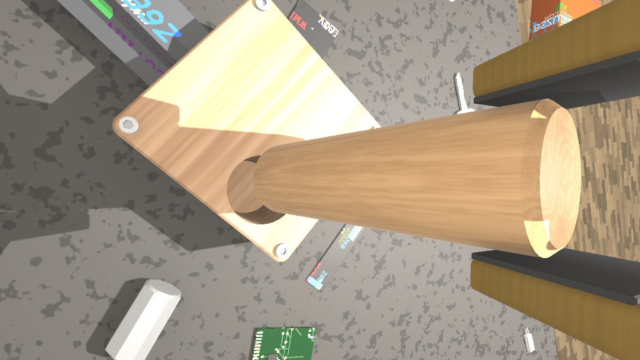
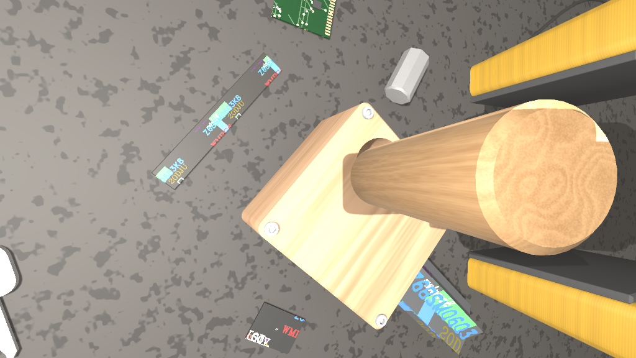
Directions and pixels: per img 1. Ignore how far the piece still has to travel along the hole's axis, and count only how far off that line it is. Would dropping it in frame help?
Yes

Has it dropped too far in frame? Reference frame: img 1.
No

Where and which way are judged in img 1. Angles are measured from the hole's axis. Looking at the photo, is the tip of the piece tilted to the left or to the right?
To the left.

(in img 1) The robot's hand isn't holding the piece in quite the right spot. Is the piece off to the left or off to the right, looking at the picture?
It's off to the right.

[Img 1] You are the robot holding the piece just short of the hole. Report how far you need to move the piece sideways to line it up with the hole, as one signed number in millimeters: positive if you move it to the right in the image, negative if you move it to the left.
-6.9 mm

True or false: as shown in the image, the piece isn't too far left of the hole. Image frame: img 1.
True
